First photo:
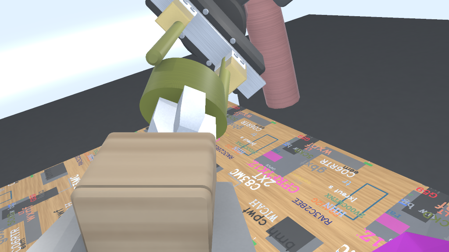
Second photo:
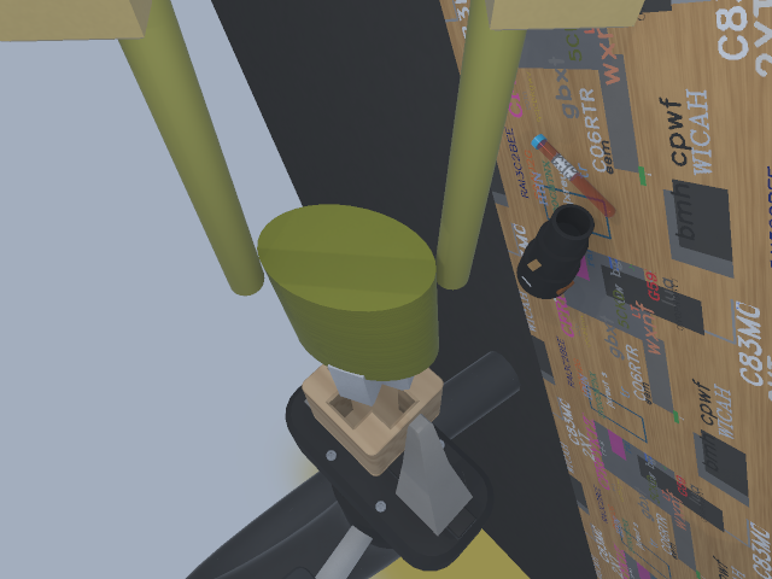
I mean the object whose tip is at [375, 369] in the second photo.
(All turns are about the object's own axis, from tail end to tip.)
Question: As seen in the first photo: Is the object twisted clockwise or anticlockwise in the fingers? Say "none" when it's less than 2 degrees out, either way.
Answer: anticlockwise

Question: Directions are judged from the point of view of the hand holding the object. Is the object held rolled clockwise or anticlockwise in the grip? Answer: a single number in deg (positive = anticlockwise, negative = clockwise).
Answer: -23

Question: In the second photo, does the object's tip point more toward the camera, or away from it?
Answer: away
